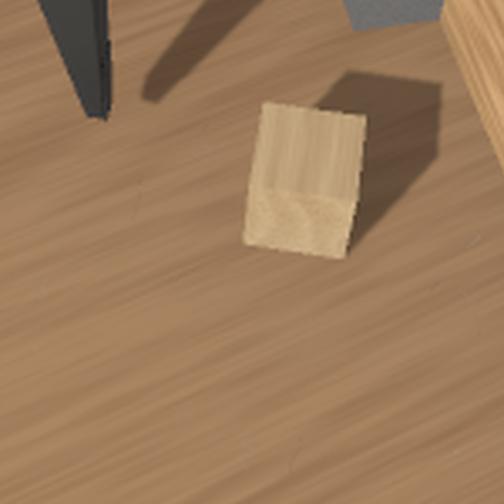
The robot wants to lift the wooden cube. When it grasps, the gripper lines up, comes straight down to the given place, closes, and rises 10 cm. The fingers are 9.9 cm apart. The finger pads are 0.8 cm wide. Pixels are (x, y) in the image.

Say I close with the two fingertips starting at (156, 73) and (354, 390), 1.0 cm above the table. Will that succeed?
No
